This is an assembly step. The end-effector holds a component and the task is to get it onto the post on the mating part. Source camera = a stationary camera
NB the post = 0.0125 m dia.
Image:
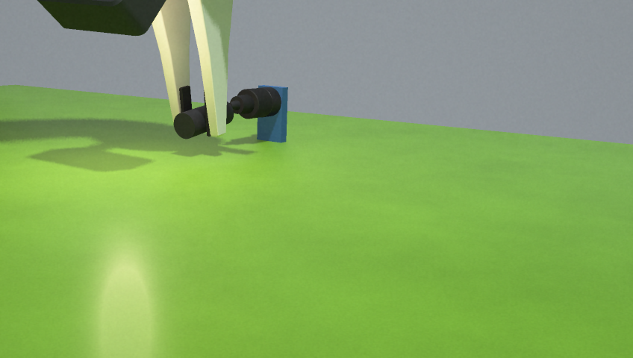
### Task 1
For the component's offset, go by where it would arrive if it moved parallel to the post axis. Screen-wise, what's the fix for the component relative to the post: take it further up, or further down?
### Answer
Take it further up on the screen.
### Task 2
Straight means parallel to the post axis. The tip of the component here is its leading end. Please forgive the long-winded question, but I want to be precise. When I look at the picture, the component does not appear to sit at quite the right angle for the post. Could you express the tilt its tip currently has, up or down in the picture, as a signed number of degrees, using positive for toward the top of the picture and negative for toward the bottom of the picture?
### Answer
+8°
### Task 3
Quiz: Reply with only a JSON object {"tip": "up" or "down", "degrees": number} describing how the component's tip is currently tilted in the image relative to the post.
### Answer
{"tip": "up", "degrees": 8}
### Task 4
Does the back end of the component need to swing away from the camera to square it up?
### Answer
Yes
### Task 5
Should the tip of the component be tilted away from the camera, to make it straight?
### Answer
No
